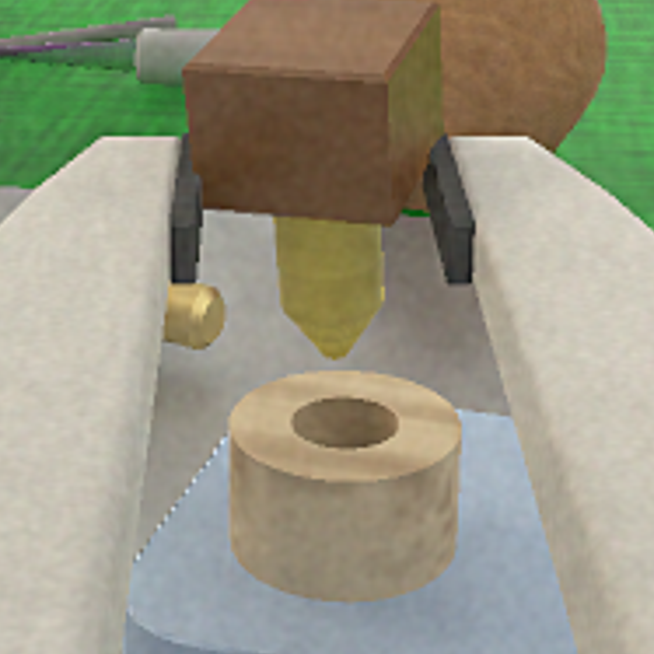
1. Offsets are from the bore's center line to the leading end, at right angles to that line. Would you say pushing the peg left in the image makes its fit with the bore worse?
Yes
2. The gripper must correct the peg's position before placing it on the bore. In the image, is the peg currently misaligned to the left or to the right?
To the left
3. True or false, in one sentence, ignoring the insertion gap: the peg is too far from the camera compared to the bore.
False, it is not too far from the camera.
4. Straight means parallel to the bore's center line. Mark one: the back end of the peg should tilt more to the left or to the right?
right
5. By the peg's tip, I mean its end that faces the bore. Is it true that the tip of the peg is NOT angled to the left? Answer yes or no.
yes
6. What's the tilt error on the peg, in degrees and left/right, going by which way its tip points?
3.9° right
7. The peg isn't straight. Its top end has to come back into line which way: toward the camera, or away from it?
away
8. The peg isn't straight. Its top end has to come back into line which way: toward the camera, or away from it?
away
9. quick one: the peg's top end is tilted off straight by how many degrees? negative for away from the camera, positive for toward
+6.5°
